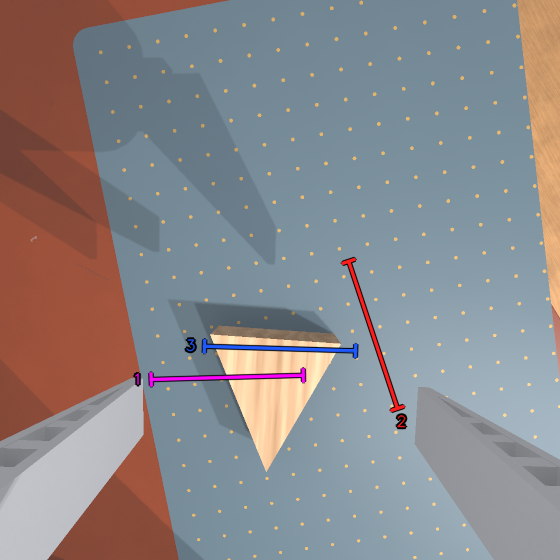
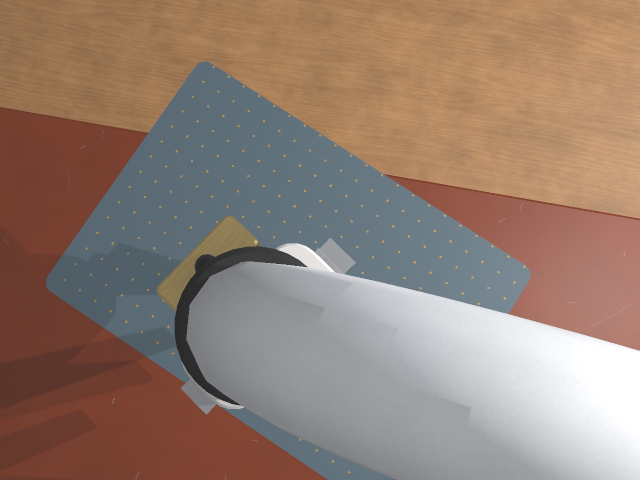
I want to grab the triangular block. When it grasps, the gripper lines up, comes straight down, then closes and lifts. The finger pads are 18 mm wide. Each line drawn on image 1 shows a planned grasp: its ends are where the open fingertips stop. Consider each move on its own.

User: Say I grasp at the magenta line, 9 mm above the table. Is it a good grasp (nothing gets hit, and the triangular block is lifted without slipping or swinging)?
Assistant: No

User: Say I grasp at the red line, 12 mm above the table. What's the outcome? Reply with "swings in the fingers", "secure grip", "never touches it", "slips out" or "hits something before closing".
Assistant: never touches it
